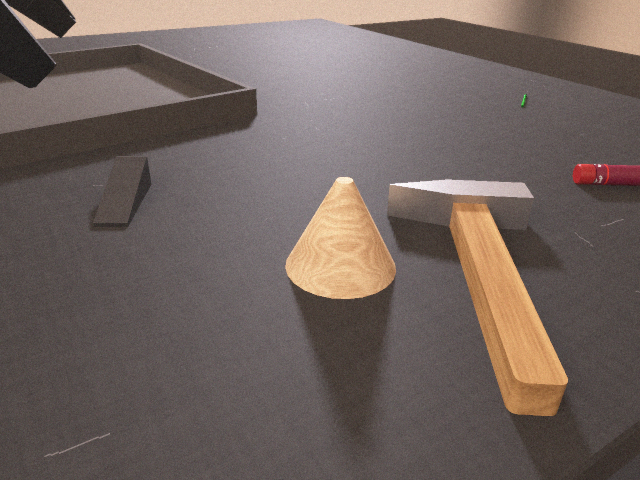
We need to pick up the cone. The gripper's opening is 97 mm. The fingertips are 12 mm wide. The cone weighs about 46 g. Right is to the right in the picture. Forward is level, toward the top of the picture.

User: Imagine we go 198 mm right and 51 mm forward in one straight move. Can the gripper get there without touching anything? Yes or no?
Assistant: Yes
